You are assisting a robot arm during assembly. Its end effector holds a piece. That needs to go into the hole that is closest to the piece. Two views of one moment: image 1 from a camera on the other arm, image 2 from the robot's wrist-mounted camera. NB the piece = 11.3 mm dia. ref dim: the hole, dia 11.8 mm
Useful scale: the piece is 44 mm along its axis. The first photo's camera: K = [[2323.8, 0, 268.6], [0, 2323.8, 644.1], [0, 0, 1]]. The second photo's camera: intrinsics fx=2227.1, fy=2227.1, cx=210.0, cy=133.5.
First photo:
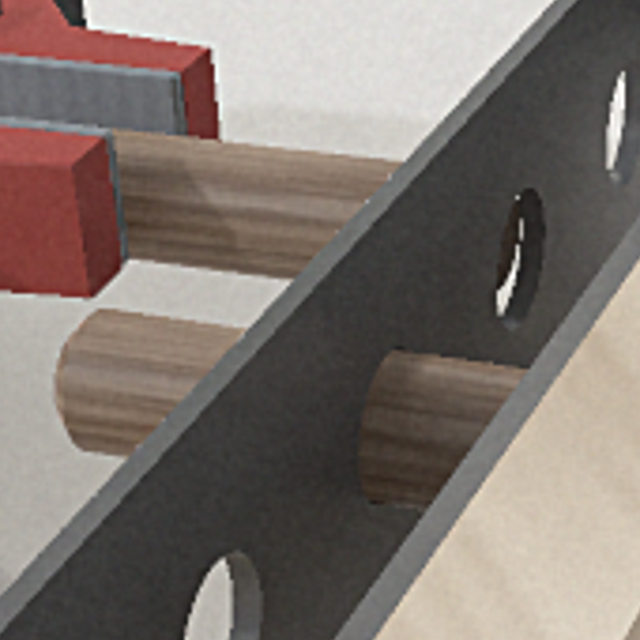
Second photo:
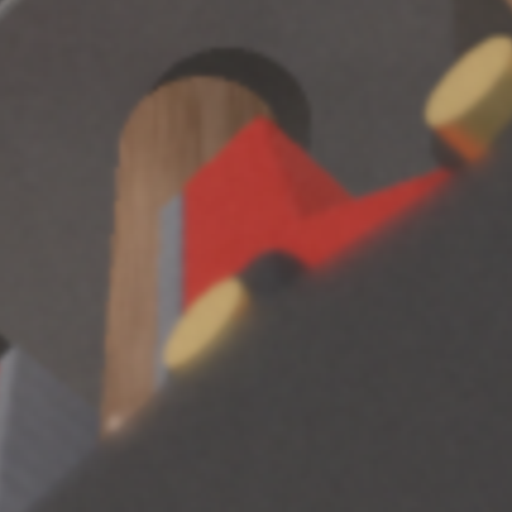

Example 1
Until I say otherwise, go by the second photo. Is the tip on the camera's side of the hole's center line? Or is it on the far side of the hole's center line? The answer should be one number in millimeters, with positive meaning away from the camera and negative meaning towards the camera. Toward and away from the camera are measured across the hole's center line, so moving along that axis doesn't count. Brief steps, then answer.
The second photo: tip at (202, 145), hole at (226, 127)
The first photo: tip at (503, 241), hole at (496, 255)
Let g be the gap along the axis, d the offset away from the second photo's camera, and s the offset to the right in the second photo
s ≈ -1.7 mm
In the second photo it looks 1.1 mm out along the axis: 0.39 g + 0.92 d + 0.01 s = 1.1
In the first photo it looks -0.4 mm out along the axis: 0.95 g - 0.31 d + 0.1 s = -0.4
Solving: g = 0.1 mm, d = 1.2 mm
Answer: 1.2
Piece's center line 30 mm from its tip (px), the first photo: (185, 201)
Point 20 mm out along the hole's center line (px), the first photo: (279, 228)
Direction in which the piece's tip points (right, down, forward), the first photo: [0.90, 0.18, -0.39]
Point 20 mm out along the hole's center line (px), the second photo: (232, 254)
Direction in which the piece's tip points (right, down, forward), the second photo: [-0.01, -0.39, 0.92]
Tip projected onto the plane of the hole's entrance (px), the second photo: (202, 144)
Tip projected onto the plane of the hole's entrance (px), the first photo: (505, 241)
